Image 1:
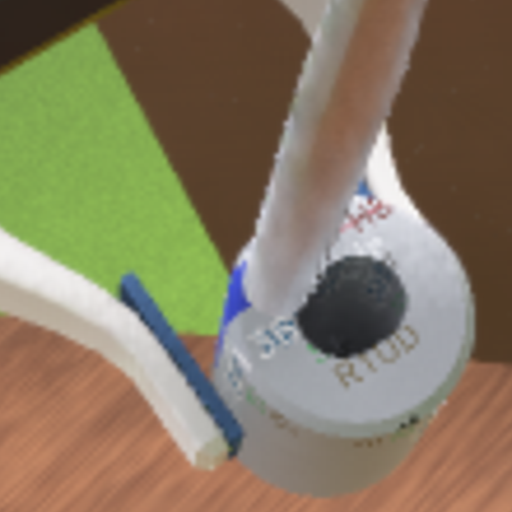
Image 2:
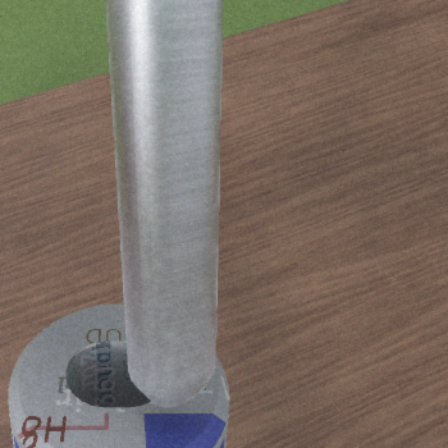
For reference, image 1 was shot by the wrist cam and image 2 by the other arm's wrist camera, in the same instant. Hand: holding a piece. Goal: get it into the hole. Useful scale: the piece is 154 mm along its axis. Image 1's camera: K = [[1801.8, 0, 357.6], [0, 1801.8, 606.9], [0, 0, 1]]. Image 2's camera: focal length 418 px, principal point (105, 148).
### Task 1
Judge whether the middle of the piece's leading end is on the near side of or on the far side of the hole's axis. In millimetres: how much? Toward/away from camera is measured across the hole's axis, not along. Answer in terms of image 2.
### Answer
Near side, 6 mm

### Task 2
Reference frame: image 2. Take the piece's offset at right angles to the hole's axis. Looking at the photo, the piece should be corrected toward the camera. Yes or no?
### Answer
No
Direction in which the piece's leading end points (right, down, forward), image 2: [0.06, 0.95, 0.31]
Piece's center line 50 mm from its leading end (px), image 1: (341, 107)
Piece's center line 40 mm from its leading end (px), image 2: (166, 92)

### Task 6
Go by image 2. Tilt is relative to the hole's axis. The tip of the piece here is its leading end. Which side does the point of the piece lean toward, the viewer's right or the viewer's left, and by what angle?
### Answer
The viewer's right, 2.5°

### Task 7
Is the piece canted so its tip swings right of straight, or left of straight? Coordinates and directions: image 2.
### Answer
Right
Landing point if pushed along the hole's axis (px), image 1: (276, 295)
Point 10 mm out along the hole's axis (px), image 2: (115, 316)
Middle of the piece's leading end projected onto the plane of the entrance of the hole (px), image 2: (171, 409)
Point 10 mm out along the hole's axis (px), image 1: (361, 280)

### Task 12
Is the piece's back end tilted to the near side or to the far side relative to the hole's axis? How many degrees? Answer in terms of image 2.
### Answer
Near side, 0.7°
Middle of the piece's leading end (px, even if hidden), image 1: (279, 285)
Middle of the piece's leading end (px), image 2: (172, 387)

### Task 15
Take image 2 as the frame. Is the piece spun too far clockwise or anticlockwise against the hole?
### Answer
anticlockwise
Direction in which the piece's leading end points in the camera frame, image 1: [-0.17, 0.19, 0.97]
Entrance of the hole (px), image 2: (116, 371)
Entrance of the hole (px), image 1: (351, 306)
